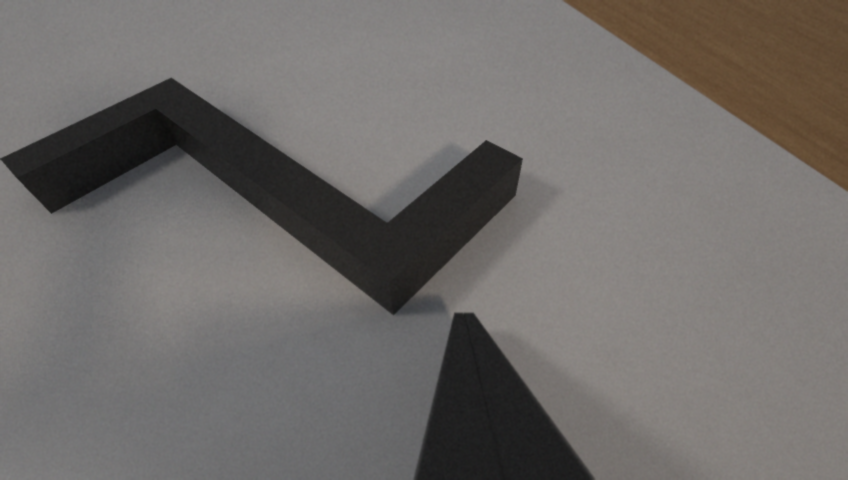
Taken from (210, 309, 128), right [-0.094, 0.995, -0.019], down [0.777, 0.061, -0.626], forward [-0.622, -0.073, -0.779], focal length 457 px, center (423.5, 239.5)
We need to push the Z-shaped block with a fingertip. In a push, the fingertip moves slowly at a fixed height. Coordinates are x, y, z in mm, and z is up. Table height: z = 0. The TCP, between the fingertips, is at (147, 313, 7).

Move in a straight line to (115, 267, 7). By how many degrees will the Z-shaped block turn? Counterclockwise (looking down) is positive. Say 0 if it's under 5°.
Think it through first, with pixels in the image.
The push goes from (463, 331) to (333, 236).
In the image, it goes mostly left.
The center of mass is at (264, 177). Projected to the push's height, it's at (266, 182).
The push's line passes through the center of mass.
Pushing left, through the center of mass, slides it with almost no turn.
Answer: 0
